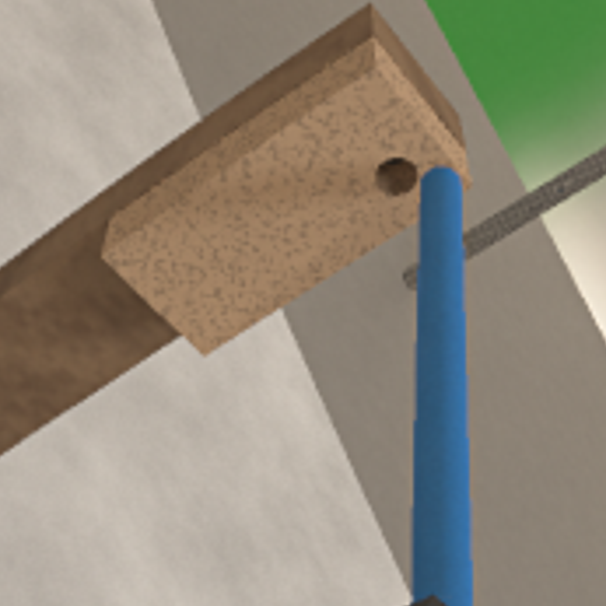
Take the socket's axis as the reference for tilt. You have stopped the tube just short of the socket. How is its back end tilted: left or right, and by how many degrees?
Left, 5°
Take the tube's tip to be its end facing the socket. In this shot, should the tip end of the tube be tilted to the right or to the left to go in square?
It should be tilted to the left.
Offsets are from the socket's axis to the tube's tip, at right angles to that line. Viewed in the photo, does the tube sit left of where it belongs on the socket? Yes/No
No
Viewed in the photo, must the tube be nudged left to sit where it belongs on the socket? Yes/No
Yes
